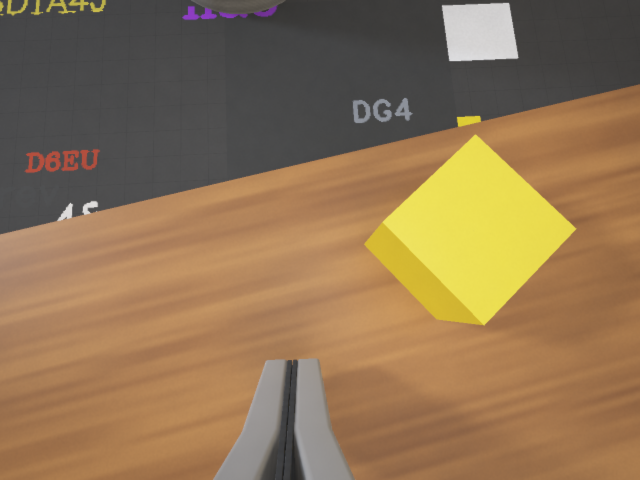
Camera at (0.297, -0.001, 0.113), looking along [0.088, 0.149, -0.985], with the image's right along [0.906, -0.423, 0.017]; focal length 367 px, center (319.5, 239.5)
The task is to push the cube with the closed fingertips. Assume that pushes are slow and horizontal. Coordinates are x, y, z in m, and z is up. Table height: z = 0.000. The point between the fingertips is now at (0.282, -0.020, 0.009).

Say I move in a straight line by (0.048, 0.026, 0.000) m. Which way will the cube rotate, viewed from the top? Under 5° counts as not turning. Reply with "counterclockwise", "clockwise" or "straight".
clockwise

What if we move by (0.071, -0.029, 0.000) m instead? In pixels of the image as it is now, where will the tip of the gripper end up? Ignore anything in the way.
(575, 373)

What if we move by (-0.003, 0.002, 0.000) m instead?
(280, 388)

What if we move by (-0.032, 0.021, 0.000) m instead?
(152, 370)
